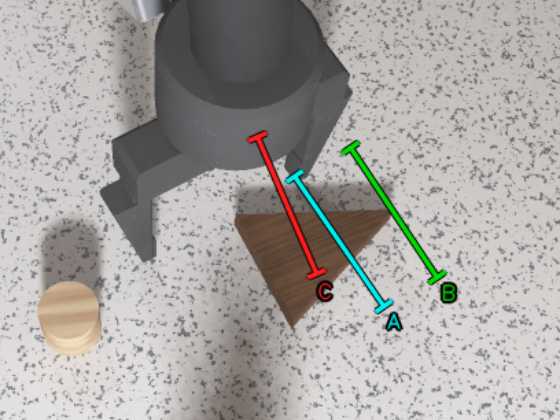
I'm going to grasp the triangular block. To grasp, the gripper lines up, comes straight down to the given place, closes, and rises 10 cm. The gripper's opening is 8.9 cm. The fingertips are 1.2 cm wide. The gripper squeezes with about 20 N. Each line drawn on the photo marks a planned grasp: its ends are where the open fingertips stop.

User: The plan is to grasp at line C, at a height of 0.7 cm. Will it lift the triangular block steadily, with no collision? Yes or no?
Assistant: No
